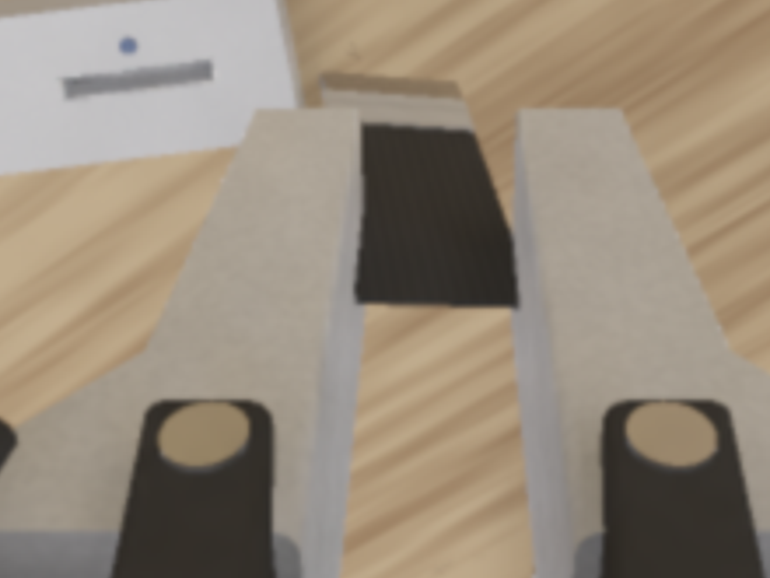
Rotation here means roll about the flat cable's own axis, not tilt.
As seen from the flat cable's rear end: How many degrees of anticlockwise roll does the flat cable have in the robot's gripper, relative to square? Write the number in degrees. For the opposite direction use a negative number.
-10

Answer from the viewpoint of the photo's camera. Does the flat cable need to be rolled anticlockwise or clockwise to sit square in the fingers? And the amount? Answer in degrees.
Anticlockwise, 10°

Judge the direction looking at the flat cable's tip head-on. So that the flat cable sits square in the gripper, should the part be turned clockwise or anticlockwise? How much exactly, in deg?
Clockwise, 10°

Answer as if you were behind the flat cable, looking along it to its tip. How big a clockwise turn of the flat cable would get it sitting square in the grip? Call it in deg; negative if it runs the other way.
-10
